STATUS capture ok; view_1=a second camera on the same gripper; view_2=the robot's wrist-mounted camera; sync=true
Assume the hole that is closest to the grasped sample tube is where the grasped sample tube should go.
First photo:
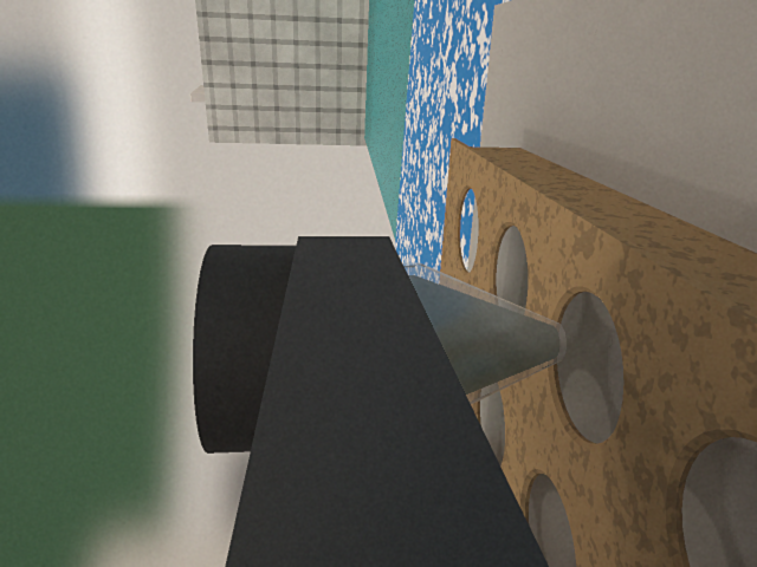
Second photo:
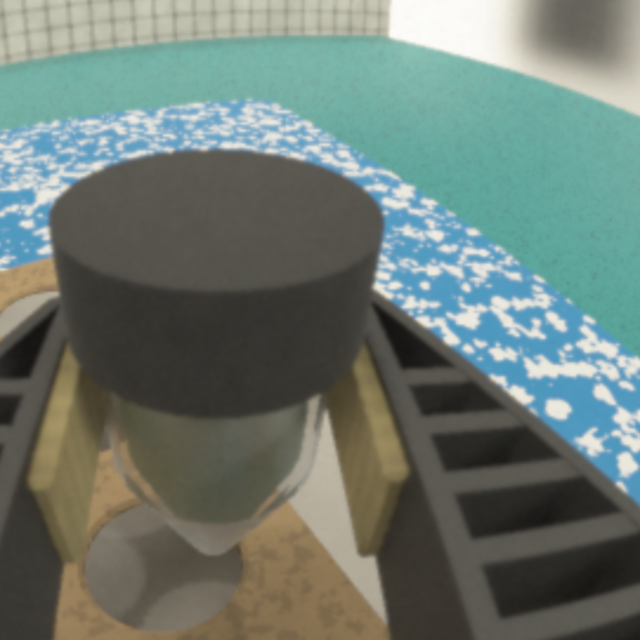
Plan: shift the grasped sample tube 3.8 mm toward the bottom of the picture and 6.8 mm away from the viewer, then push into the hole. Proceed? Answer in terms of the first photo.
Yes. It's already straight, so go ahead.
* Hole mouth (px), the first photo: (579, 366)
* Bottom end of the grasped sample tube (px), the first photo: (557, 342)
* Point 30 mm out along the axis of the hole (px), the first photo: (397, 369)
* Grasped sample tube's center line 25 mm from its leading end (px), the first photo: (392, 344)
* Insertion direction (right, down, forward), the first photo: [0.99, 0.00, 0.10]
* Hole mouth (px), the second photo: (162, 558)
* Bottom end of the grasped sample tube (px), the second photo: (213, 537)
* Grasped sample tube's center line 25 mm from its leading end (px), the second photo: (214, 415)
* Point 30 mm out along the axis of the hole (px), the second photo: (140, 419)
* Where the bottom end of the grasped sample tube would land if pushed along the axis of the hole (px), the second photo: (214, 561)
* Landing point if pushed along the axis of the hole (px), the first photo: (599, 341)

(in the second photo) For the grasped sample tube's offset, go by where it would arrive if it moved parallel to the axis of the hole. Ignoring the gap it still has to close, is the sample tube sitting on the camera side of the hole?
Yes

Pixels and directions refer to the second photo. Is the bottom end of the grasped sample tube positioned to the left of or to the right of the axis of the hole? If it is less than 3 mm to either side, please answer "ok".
Right

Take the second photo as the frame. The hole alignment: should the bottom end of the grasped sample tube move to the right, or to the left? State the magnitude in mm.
Left, 7.7 mm
